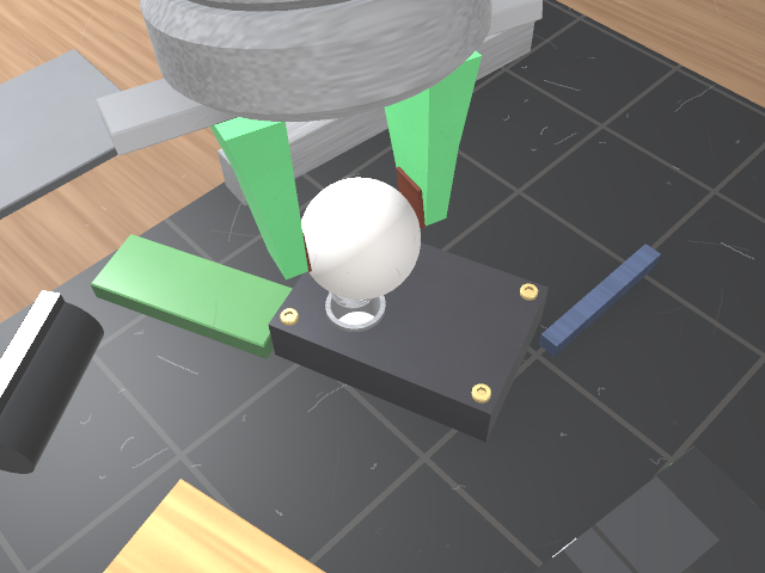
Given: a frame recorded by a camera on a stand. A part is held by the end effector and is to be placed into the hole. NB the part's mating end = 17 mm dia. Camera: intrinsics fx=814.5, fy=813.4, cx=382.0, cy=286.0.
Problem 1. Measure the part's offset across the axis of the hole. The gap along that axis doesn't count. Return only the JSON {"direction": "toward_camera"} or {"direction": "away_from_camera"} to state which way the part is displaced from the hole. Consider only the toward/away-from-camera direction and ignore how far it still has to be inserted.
{"direction": "away_from_camera"}

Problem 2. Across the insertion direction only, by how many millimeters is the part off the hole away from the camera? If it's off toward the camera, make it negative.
+2.5 mm

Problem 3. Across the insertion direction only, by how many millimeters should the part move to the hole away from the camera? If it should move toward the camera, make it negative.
-2.5 mm

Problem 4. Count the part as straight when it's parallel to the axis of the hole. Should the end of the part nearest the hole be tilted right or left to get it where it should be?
right

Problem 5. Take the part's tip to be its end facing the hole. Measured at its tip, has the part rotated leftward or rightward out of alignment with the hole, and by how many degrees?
Leftward, 5°

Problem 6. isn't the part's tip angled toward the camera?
no

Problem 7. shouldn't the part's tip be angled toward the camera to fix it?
yes

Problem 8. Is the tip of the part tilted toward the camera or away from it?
away
